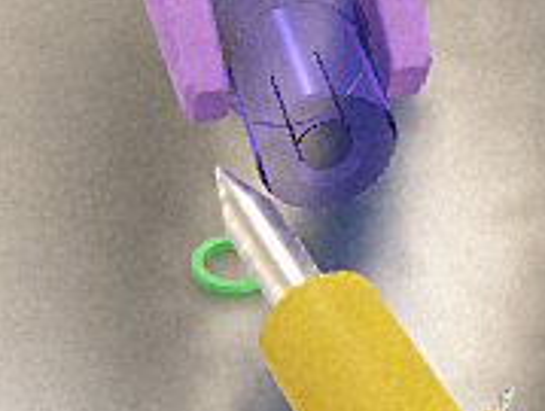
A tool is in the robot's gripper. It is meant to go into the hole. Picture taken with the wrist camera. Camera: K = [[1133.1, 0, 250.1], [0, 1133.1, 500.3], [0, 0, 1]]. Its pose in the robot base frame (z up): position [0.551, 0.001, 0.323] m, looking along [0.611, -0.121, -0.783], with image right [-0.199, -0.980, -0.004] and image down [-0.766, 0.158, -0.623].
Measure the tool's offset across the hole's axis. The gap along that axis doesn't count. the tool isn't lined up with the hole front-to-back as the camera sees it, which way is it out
forward, toward the camera

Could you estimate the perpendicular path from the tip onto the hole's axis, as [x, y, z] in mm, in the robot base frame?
[0.0, -10.6, -0.4]

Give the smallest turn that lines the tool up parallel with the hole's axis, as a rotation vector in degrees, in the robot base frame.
[1, 0, -12]

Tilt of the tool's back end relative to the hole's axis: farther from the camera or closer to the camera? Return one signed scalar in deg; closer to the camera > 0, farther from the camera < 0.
-4

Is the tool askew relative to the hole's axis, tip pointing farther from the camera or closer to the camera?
Closer

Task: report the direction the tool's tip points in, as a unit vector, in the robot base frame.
[0.98, 0.21, 0.06]

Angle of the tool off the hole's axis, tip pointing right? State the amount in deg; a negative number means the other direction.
-12

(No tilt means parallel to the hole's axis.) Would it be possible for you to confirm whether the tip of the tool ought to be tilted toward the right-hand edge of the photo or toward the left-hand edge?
It ought to be tilted toward the right-hand edge.
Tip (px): (218, 169)
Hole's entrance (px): (328, 153)
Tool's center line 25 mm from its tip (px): (338, 355)
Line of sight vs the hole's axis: 40 degrees
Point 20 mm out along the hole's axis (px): (385, 303)
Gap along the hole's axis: 1 mm
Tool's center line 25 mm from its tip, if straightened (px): (276, 369)
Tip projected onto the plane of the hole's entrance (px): (217, 164)
